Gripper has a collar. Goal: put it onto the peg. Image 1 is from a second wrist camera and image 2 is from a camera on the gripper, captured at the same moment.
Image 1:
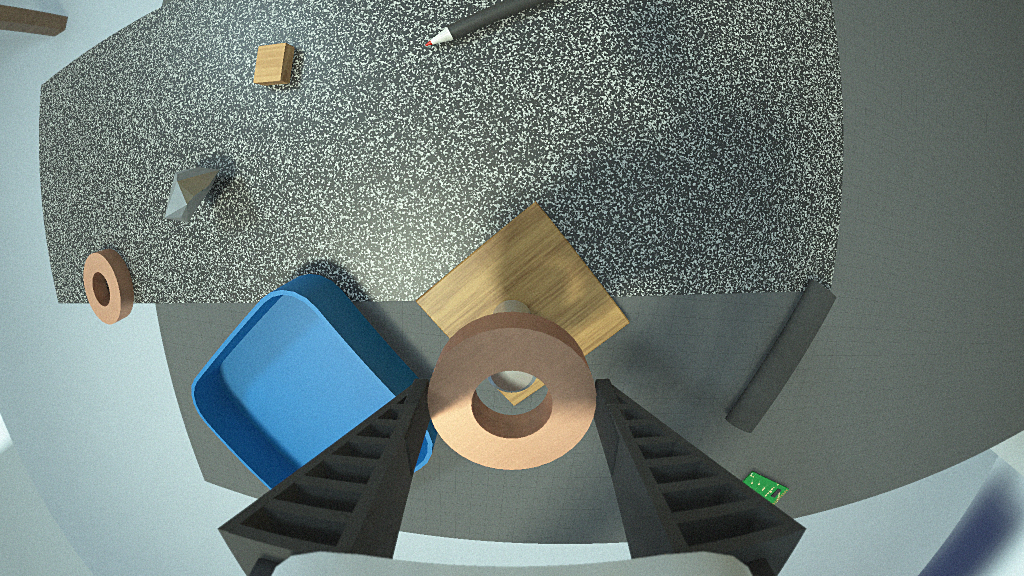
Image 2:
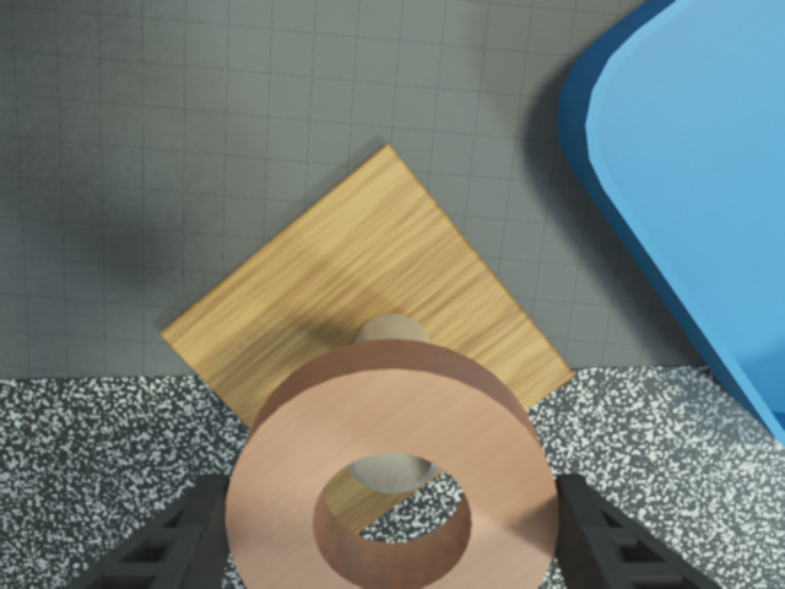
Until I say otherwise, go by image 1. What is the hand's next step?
It's lined up and straight, so guide it straight on.
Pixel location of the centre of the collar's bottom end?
(511, 384)
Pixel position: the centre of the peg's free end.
(511, 372)
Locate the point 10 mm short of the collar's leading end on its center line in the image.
(511, 398)
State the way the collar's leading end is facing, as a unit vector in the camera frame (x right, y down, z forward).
[0.00, -0.28, 0.96]
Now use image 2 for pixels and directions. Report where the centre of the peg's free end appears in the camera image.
(392, 452)
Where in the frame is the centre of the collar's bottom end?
(392, 480)
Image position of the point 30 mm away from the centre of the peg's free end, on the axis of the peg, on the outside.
(392, 538)
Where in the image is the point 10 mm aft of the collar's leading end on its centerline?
(392, 508)
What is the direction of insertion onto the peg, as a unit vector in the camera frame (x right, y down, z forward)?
[0.00, -0.28, 0.96]
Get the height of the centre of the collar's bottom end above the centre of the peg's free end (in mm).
10
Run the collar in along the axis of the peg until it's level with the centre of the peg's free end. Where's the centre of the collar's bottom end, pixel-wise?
(392, 454)
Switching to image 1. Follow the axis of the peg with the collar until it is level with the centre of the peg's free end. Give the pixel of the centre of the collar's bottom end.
(511, 371)
